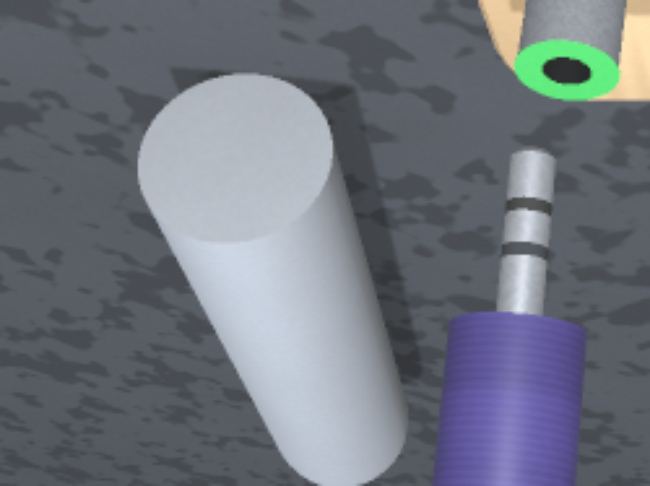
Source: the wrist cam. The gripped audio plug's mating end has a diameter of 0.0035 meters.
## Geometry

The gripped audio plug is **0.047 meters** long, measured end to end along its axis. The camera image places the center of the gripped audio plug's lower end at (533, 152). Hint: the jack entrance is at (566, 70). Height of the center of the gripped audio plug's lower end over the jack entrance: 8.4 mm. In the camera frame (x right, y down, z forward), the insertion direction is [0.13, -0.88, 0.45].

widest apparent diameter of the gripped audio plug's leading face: 32 px
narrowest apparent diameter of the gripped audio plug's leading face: 11 px
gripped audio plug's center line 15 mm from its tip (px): (516, 342)
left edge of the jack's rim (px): (541, 67)
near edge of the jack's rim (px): (568, 57)
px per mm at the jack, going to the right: 12.5
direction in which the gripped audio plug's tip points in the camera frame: [0.09, -0.95, 0.29]
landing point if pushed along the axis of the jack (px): (547, 61)
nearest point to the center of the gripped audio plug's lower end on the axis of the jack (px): (554, 161)

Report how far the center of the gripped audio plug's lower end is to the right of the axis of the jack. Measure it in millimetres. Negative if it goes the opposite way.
-1.7

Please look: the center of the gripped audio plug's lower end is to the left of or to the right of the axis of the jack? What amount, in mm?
1.7 mm left

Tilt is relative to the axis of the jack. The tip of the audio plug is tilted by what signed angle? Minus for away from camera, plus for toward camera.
+10°

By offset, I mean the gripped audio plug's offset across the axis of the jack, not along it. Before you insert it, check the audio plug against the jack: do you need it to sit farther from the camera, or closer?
Farther

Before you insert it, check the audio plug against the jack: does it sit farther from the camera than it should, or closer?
Closer

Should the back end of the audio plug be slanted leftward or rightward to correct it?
It should be slanted leftward.

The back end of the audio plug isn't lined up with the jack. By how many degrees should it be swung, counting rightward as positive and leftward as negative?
-3°
